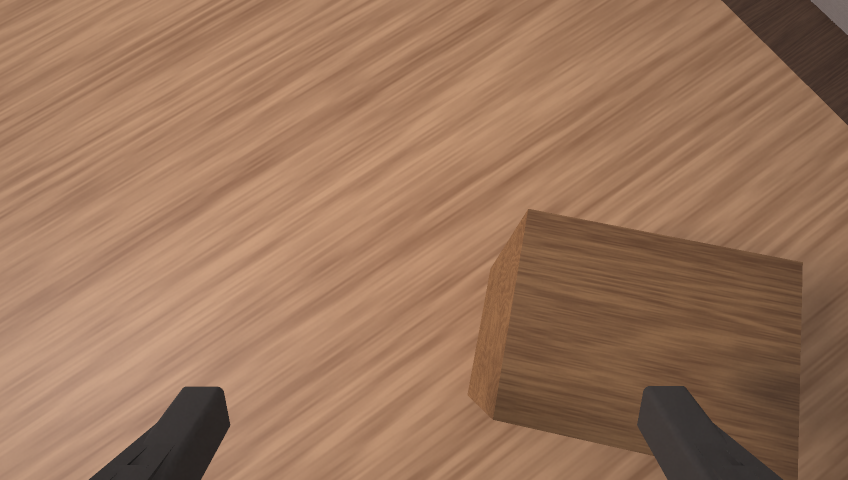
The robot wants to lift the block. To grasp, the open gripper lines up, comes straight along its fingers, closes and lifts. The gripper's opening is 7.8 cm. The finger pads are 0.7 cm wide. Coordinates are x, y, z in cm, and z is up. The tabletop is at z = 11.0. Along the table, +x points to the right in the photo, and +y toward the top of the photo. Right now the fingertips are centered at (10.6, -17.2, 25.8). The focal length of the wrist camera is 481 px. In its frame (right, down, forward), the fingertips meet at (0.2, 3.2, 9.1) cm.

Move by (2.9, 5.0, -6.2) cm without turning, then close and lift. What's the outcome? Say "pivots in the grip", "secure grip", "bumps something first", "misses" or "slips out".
bumps something first
